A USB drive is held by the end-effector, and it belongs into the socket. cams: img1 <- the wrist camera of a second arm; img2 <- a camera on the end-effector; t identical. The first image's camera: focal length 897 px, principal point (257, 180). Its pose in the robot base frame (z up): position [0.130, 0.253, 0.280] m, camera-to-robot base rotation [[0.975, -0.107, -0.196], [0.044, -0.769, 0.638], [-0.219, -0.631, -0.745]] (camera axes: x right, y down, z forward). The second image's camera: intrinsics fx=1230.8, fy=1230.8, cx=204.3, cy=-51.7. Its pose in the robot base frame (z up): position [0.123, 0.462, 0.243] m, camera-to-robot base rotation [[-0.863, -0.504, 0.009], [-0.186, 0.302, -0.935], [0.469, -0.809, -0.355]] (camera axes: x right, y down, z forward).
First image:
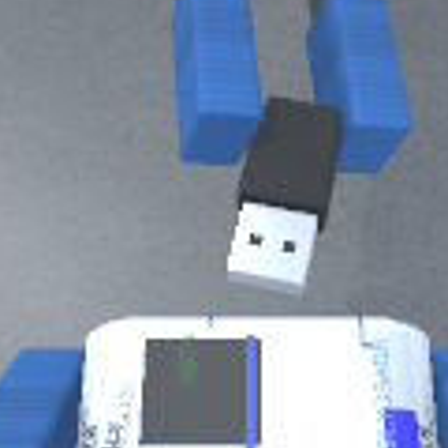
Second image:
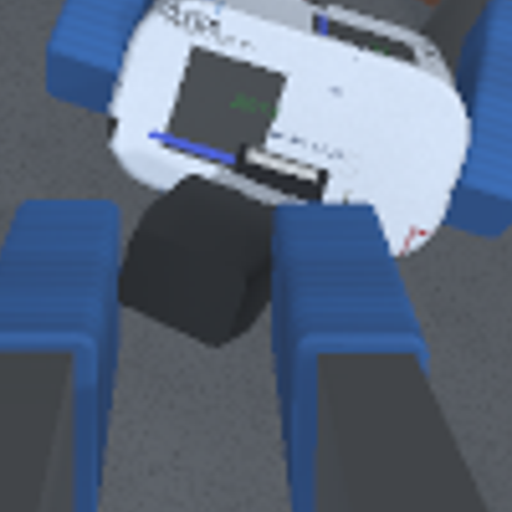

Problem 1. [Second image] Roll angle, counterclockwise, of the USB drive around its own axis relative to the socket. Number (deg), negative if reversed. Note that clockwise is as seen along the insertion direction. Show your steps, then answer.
Across its leading end, its midline runs from (215, 183) to (304, 222)
Matched to the socket, that would run from (215, 184) to (305, 221)
So it's rolled about 1° clockwise
Answer: -1
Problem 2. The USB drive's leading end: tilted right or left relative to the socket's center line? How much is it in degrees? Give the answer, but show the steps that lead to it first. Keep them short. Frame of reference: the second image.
Leading end at (259, 202)
30 mm back along its center line: (182, 284)
If it were straight, that would be at (245, 306)
The difference has a component of 65.3 px left
At about 10.09 px/mm, that's 65.3 / 10.09 = 6.5 mm
Its rear end leans asin(6.5 / 30) = 13° that way, so its leading end points right
Answer: right, 13 deg
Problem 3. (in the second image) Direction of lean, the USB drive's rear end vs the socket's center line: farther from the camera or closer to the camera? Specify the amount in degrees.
closer, 2 deg
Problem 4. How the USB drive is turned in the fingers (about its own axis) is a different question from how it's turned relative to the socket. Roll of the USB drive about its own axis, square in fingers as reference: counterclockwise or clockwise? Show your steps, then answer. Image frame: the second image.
Across its leading end, its midline runs from (215, 183) to (304, 222)
Square in the fingers, that would run from (213, 198) to (307, 207)
So it's rolled about 18° clockwise
Answer: clockwise
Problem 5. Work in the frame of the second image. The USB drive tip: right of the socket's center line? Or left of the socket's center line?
left
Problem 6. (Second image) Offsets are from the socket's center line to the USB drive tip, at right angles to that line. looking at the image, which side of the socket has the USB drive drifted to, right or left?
left
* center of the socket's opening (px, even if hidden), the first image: (250, 361)
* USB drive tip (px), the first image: (264, 282)
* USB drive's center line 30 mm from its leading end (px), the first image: (302, 121)
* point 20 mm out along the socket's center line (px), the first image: (250, 236)
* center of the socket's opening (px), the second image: (280, 174)
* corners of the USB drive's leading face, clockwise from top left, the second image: (221, 167), (310, 205), (298, 238), (209, 199)
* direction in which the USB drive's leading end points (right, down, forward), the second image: [0.30, -0.07, 0.95]
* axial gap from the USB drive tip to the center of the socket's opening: 12.3 mm
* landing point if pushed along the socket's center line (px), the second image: (264, 170)
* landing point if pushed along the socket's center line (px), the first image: (265, 361)
